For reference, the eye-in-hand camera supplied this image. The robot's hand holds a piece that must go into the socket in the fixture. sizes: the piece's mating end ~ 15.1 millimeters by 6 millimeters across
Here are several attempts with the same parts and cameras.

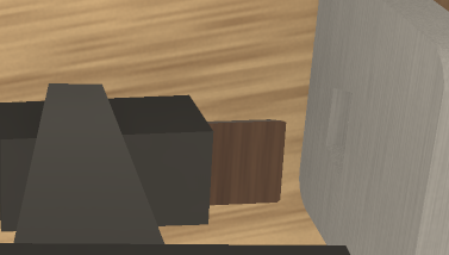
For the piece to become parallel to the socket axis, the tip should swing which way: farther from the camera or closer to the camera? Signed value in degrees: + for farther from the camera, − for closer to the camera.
-1
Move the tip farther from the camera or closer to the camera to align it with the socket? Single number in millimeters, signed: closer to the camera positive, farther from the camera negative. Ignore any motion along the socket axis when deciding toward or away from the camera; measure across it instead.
-2.2
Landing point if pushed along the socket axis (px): (345,151)
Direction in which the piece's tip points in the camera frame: [1.00, -0.02, 0.10]

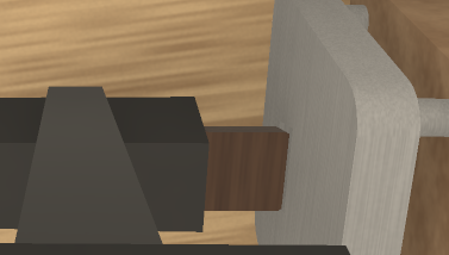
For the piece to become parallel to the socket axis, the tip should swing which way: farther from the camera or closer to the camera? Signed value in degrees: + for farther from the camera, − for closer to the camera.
0
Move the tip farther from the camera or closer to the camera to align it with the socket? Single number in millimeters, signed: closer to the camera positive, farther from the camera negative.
0.0
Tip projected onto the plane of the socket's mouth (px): (282,162)
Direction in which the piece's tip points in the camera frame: [1.00, 0.00, 0.00]

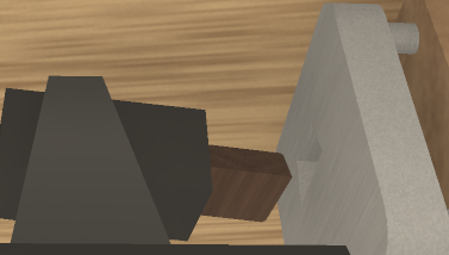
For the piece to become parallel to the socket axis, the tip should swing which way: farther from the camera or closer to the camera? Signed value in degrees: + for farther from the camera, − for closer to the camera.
-6
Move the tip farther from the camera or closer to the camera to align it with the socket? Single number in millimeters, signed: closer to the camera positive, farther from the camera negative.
-1.1
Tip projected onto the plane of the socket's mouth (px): (309,186)
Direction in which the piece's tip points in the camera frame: [0.99, 0.13, 0.06]
